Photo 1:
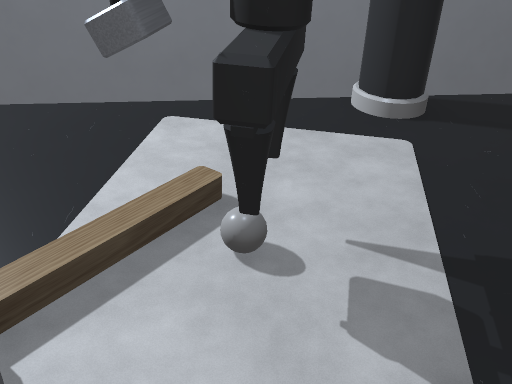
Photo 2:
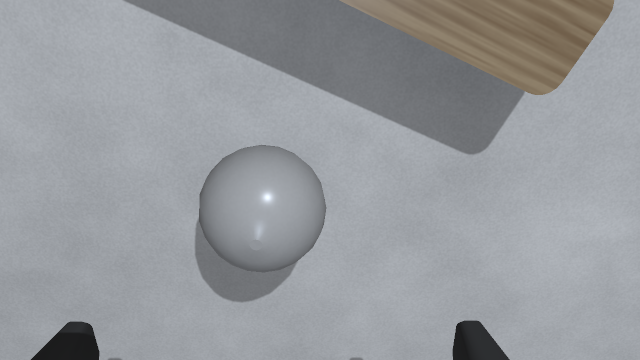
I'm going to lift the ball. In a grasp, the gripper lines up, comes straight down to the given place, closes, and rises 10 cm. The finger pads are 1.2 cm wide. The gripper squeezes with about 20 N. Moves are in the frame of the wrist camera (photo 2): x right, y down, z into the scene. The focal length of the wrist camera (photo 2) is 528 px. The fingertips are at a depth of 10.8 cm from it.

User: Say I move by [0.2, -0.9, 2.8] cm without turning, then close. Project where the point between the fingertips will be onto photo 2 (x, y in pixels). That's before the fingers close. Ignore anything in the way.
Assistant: [291, 270]

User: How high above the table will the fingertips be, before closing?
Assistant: 2.3 cm

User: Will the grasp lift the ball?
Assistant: No

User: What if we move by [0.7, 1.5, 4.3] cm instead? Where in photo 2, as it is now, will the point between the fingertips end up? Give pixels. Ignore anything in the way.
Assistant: [313, 347]

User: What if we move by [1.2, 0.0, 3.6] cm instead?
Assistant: [329, 299]
